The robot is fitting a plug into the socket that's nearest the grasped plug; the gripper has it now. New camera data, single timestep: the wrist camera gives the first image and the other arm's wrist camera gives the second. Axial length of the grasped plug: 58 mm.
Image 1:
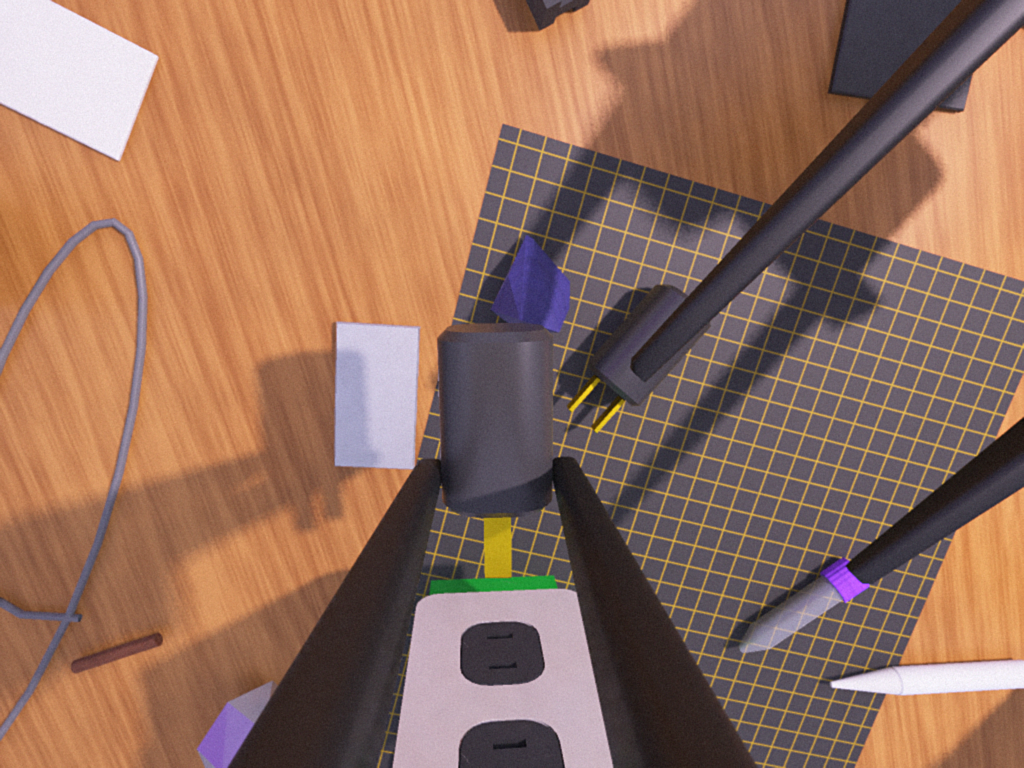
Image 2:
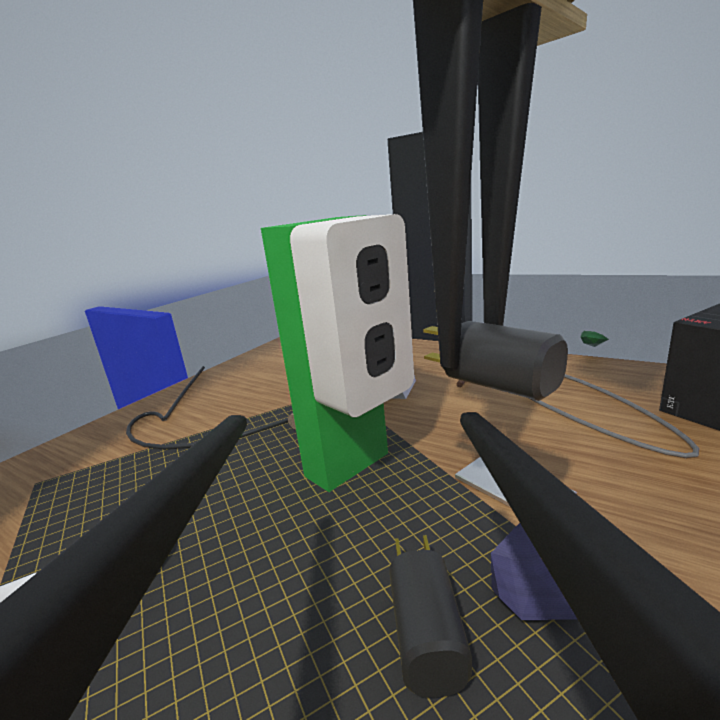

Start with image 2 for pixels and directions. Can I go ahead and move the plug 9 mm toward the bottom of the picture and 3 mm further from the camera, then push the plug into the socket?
No. Turn the plug 3 degrees anticlockwise, as seen from its tail end. Then make that move, and slide it straight in.
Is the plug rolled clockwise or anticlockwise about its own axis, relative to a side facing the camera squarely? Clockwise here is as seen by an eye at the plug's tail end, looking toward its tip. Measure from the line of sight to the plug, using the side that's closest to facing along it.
anticlockwise
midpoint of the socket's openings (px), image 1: (501, 650)
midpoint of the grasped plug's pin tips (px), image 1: (498, 564)
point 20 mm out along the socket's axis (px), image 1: (500, 582)
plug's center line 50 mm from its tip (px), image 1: (495, 363)
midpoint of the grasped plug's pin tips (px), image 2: (427, 342)
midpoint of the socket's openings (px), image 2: (380, 350)
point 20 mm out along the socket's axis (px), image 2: (410, 357)
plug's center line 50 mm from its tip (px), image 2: (532, 363)
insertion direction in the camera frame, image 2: [-0.69, -0.19, 0.70]
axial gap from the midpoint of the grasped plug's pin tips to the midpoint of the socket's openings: 30 mm
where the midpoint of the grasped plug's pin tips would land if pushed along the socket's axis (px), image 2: (380, 332)
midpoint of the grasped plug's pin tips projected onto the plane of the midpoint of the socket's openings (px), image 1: (499, 672)
